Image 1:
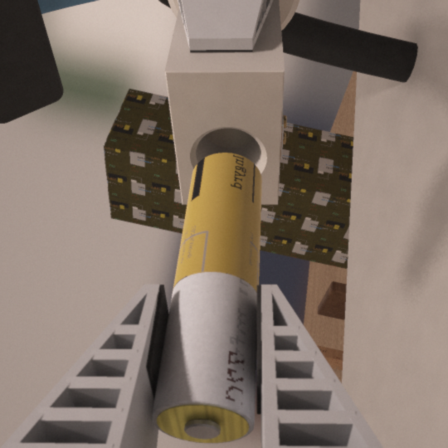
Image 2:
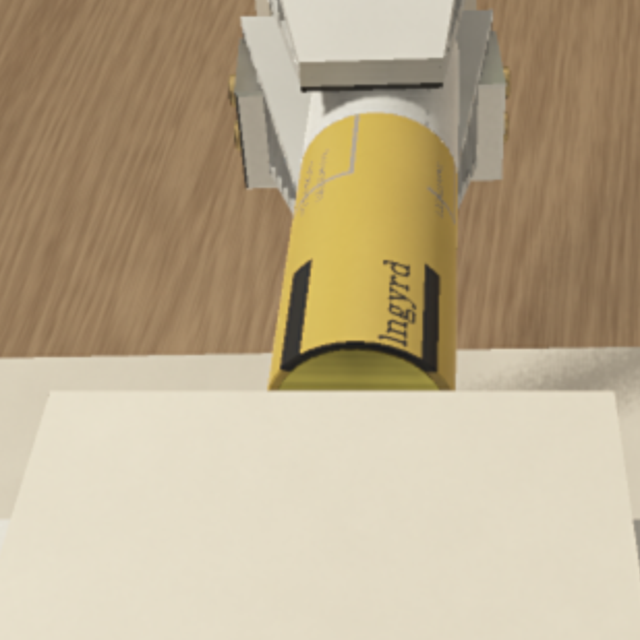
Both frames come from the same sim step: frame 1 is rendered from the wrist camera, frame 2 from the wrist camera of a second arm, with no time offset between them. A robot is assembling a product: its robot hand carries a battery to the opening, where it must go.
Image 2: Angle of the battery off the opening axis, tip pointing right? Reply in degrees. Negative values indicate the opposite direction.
-1
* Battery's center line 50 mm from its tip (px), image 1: (210, 349)

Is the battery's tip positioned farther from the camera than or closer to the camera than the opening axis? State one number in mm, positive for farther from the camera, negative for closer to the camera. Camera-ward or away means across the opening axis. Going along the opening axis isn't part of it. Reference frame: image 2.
0.3
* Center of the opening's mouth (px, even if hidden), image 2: (391, 509)

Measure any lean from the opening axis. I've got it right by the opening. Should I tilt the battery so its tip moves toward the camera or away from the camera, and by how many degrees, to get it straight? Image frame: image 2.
Tip toward the camera, 2°
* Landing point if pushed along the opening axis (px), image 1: (228, 149)
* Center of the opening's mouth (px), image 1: (228, 158)
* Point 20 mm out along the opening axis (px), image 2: (396, 359)
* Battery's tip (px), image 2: (360, 412)
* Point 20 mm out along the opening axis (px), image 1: (225, 207)
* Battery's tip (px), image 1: (227, 178)
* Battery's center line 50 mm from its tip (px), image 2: (383, 118)
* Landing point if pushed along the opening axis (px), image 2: (354, 510)

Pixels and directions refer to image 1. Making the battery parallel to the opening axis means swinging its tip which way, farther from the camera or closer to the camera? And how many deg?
Farther, 1 degree

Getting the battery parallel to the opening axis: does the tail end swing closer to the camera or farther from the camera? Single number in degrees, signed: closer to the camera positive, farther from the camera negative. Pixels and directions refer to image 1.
1
